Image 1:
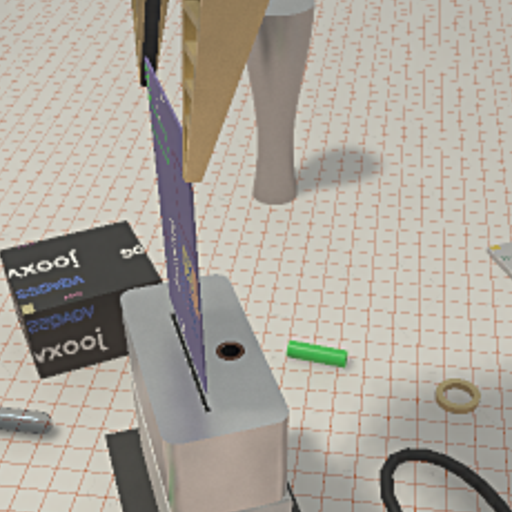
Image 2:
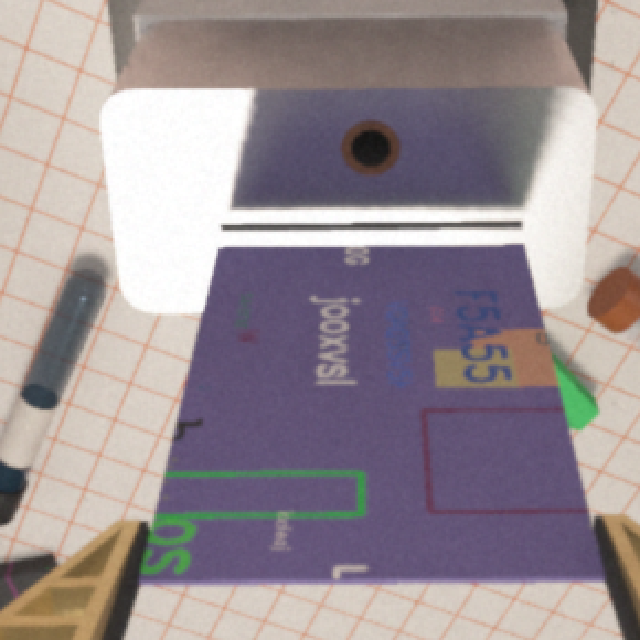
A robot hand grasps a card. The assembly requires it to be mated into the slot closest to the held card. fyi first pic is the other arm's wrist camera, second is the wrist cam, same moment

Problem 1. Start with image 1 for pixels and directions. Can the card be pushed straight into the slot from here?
Yes. It's lined up and straight, so guide it straight in.
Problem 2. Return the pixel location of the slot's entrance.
(189, 359)
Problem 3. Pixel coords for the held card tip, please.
(187, 341)
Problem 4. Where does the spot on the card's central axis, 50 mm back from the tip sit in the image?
(175, 214)
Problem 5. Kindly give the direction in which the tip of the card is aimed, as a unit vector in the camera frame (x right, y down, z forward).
[0.02, 0.68, 0.73]
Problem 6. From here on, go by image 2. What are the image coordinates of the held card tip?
(371, 246)
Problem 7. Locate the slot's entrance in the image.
(371, 226)
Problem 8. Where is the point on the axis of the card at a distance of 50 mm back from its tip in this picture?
(371, 406)
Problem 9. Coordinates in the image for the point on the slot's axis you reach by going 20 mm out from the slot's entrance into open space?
(372, 278)
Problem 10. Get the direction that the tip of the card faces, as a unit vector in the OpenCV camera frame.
[0.00, -0.50, 0.87]
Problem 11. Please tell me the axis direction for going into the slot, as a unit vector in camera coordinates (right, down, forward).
[-0.01, -0.50, 0.87]
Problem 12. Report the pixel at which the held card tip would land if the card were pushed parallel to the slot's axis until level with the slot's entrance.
(370, 226)
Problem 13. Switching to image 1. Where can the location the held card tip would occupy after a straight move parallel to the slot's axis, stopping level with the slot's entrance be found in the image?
(188, 359)
